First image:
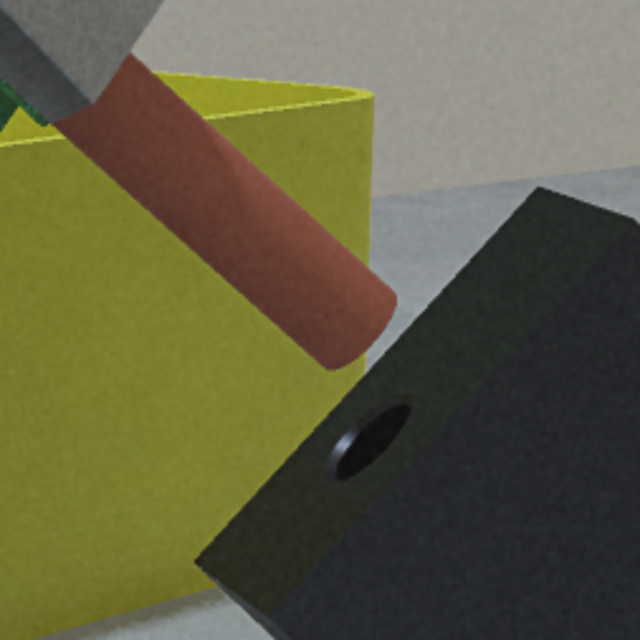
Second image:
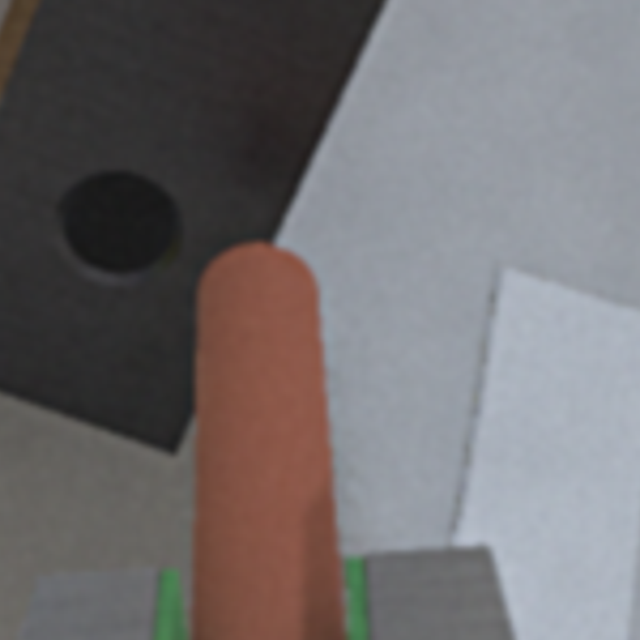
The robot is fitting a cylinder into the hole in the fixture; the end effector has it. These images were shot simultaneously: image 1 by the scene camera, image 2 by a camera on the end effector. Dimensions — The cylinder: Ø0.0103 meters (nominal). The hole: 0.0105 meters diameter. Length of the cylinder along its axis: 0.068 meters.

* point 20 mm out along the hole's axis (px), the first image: (233, 307)
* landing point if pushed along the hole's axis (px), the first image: (445, 414)
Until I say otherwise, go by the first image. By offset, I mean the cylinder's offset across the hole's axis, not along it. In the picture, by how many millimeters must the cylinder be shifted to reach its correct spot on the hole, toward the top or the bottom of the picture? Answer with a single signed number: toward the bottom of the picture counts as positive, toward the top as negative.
+7.1 mm
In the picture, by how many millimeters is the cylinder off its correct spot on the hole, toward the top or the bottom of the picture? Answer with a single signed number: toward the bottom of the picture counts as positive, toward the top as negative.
-7.1 mm
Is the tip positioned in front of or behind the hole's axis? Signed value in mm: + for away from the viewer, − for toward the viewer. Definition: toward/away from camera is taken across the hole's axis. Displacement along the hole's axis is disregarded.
-11.3
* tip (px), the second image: (259, 295)
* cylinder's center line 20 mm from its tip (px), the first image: (217, 202)
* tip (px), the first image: (359, 329)
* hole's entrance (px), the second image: (117, 229)
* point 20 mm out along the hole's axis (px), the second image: (93, 352)
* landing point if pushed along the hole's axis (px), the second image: (262, 221)
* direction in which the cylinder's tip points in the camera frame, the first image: [0.71, 0.61, 0.35]
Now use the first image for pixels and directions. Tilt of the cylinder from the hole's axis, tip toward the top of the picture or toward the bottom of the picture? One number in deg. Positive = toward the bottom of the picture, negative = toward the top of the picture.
-2
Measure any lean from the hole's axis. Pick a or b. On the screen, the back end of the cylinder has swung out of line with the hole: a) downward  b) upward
a
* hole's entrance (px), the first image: (368, 438)
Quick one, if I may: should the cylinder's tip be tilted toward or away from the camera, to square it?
Toward
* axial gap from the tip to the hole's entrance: 12.7 mm
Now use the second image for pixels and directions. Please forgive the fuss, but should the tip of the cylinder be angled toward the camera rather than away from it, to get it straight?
No
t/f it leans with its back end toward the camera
false
